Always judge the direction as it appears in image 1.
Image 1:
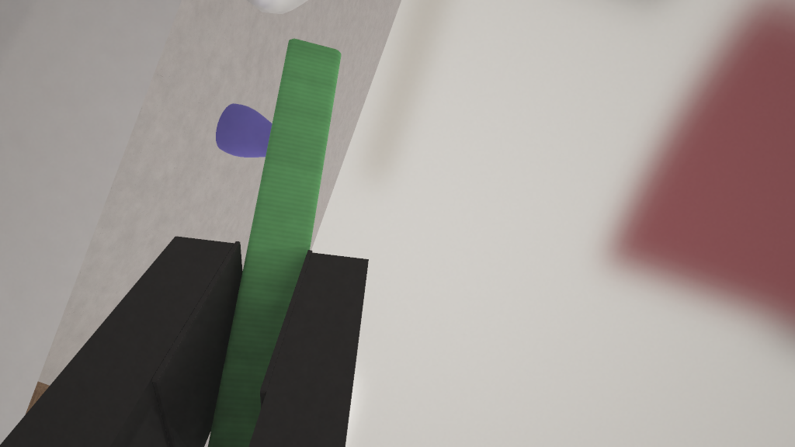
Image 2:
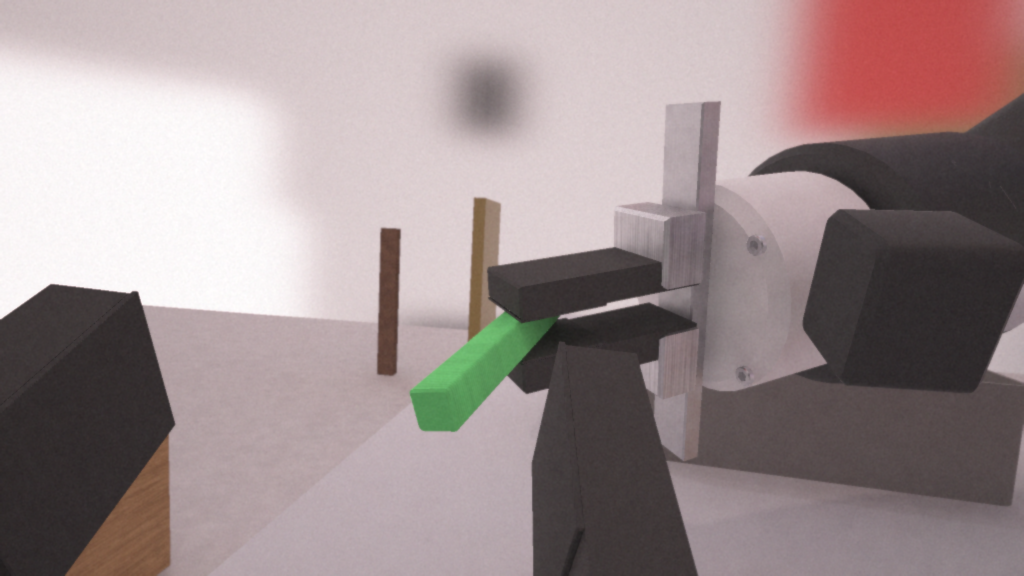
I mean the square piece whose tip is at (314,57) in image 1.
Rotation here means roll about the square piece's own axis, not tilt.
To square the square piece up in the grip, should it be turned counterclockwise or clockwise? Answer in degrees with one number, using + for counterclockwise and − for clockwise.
+10

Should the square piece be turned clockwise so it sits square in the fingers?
no
